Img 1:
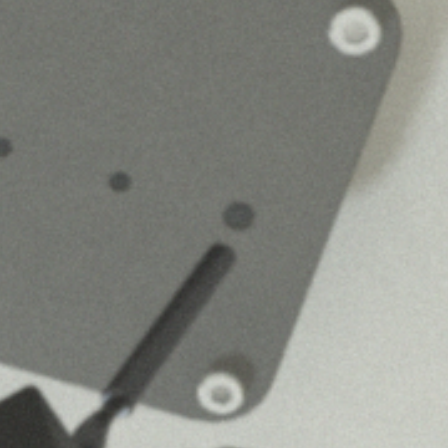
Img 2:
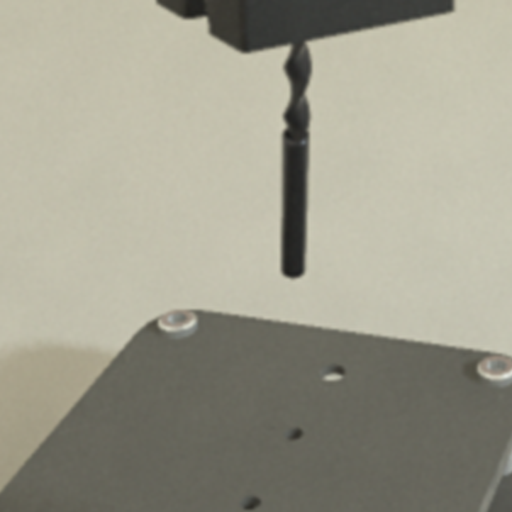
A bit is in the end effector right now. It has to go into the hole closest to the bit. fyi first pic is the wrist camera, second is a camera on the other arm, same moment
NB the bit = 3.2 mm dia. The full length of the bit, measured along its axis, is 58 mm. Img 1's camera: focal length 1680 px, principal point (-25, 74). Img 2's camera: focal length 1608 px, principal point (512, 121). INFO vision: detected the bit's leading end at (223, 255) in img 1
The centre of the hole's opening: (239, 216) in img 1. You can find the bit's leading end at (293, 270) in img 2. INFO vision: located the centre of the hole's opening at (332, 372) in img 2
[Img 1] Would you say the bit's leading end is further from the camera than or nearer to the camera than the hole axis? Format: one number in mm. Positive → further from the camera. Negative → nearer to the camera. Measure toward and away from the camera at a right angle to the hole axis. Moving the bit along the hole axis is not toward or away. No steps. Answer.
-4
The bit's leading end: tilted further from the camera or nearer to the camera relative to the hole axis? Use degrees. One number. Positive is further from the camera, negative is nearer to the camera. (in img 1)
-5
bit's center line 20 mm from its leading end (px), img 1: (143, 366)
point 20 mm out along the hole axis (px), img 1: (244, 303)
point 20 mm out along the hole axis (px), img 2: (323, 241)
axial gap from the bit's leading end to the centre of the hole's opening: 17 mm
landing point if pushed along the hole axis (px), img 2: (302, 382)
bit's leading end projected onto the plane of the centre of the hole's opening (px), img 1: (220, 184)
